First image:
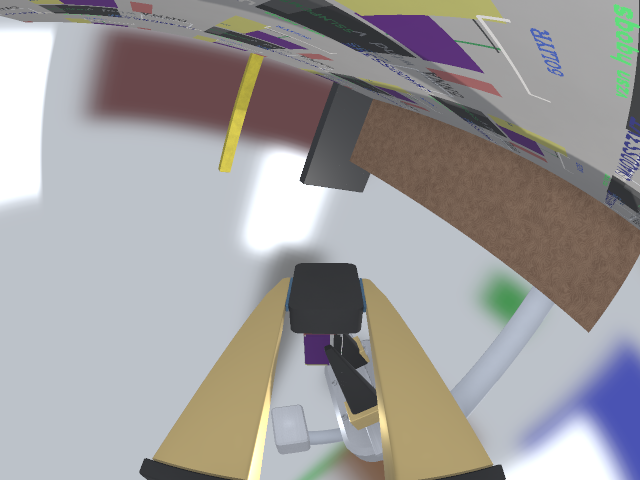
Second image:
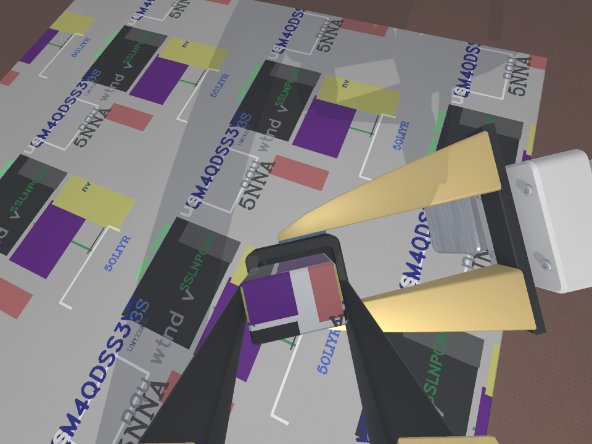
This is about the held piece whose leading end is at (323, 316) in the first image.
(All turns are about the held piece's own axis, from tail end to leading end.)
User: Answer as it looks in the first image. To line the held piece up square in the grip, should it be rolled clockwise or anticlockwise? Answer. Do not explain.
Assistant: Anticlockwise
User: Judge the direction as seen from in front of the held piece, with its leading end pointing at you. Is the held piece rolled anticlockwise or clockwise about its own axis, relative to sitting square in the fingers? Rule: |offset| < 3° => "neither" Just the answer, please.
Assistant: Clockwise
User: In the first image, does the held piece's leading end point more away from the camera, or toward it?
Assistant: Toward
